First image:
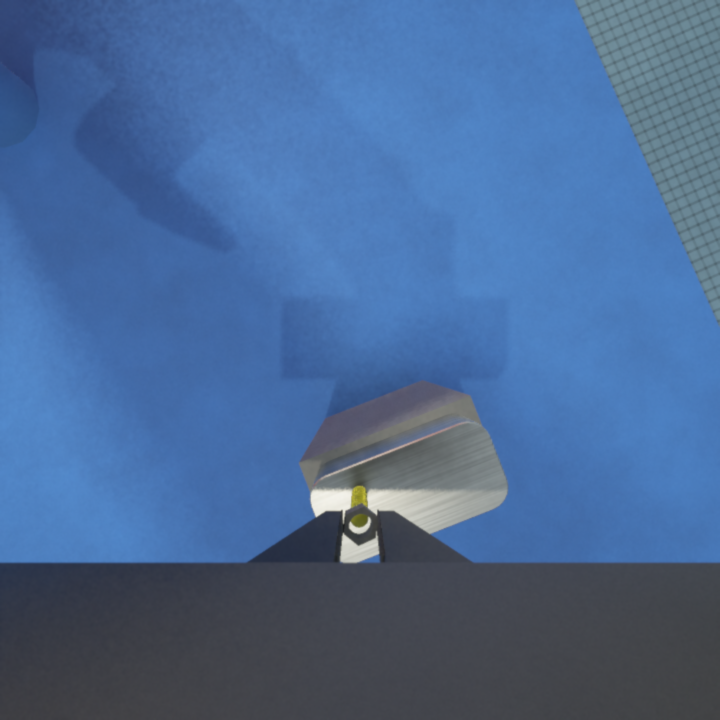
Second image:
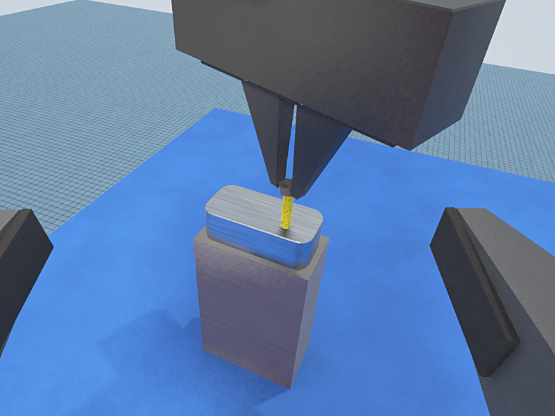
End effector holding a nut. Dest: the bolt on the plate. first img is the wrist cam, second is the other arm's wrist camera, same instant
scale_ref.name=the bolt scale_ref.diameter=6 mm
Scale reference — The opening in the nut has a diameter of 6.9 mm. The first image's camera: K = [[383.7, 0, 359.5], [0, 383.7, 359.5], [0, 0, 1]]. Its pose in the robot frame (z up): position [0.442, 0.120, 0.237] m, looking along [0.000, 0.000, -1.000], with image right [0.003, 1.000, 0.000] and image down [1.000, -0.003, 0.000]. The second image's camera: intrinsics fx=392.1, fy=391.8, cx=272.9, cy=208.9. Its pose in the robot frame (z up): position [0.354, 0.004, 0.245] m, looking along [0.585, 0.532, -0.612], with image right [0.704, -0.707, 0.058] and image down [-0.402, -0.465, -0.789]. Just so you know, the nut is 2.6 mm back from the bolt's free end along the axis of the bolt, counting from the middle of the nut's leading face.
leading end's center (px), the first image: (359, 521)
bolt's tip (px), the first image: (359, 518)
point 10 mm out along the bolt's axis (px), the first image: (359, 533)
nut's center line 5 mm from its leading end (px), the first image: (361, 526)
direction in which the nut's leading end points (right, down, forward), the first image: [-0.11, 0.14, 0.98]
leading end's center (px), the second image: (288, 191)
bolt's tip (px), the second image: (288, 194)
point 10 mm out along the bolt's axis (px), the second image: (290, 179)
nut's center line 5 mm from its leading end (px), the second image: (287, 183)
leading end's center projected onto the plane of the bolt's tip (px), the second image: (288, 195)
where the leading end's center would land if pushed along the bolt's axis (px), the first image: (359, 518)
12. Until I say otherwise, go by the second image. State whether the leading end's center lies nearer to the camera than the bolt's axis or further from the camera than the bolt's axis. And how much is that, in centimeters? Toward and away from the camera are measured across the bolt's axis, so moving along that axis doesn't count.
0.02 cm nearer
